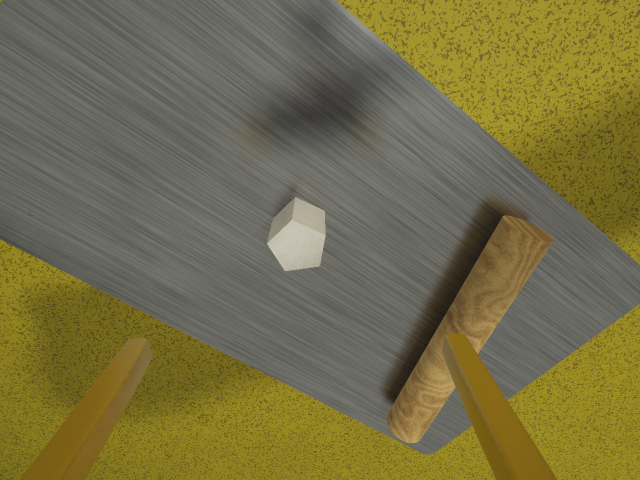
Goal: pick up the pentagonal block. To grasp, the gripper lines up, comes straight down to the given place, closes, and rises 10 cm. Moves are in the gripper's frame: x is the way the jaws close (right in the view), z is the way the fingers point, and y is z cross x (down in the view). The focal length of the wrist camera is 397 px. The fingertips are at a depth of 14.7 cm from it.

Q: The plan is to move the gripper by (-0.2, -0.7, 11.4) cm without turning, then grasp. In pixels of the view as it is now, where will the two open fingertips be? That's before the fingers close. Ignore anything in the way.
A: (214, 208) and (390, 205)

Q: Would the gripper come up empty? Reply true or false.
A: true

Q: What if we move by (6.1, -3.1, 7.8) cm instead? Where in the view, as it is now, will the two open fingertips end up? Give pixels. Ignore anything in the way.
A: (314, 190) and (528, 187)

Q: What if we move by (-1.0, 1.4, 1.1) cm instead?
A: (143, 356) and (406, 352)

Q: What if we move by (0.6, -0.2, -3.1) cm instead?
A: (129, 416) and (491, 412)

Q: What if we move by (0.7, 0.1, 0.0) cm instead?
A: (170, 351) and (461, 346)

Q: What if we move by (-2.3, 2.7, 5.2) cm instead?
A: (154, 316) and (363, 313)

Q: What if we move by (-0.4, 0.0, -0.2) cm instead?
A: (137, 351) and (432, 347)

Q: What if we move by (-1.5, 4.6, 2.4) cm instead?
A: (159, 385) and (385, 382)

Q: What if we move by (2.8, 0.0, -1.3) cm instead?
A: (218, 374) and (536, 369)
